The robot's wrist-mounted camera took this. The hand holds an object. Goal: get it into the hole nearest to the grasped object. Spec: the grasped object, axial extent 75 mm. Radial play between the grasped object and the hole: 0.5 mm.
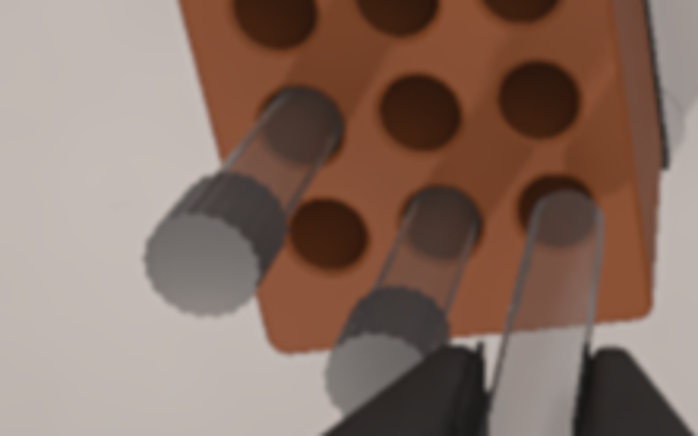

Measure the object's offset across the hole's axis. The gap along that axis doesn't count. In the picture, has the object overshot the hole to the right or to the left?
It has overshot to the right.
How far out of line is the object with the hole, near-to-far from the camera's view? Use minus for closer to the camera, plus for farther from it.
-2.3 mm
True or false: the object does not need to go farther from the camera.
False
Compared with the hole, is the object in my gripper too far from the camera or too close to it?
It's too close to the camera.
